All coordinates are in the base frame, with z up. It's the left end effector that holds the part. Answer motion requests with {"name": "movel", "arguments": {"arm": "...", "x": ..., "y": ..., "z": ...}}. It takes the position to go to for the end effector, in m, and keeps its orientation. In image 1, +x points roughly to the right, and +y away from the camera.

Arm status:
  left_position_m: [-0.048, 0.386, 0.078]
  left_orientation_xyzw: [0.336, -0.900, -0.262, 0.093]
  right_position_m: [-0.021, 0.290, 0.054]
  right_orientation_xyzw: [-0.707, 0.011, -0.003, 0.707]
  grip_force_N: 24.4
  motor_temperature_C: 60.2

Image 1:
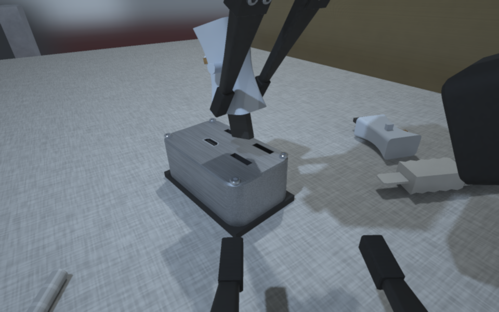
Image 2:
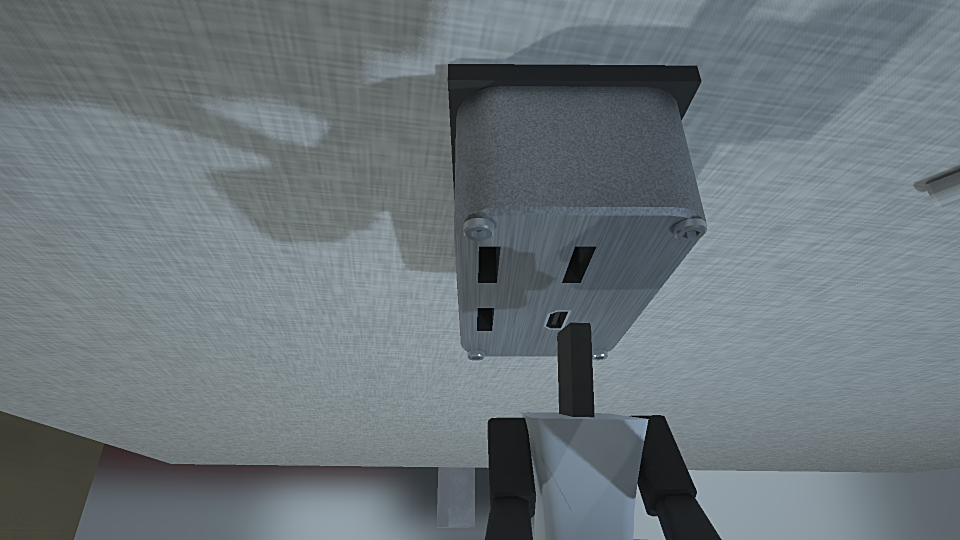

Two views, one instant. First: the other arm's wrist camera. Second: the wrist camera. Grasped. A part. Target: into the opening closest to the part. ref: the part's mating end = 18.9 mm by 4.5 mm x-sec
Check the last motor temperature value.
60.2 C
